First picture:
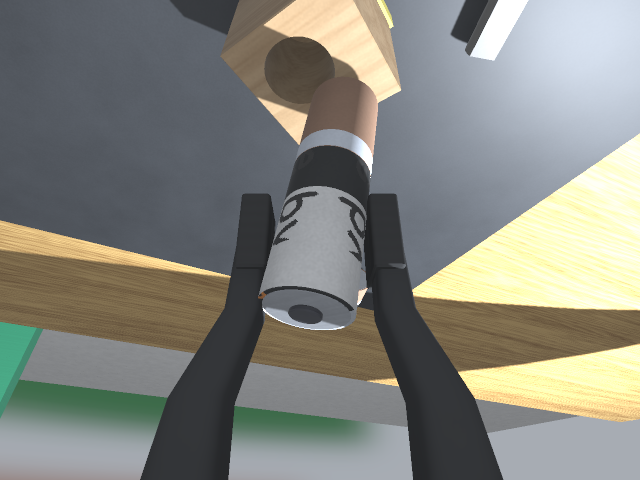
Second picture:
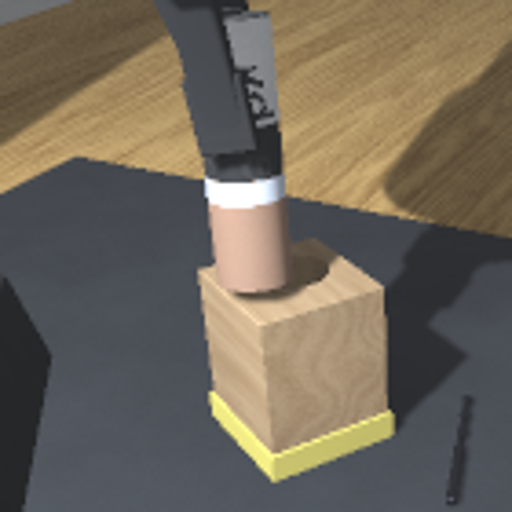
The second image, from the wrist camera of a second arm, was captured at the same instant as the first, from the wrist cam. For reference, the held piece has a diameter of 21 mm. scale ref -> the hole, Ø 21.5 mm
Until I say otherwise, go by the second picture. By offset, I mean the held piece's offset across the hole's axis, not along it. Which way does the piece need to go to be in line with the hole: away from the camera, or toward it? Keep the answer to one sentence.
It needs to go away from the camera.

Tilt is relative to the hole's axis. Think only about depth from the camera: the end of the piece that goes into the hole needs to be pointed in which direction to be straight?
Away from the camera

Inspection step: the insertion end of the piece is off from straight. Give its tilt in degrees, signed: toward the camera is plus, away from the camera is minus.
8°

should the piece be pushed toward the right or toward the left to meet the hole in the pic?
toward the right
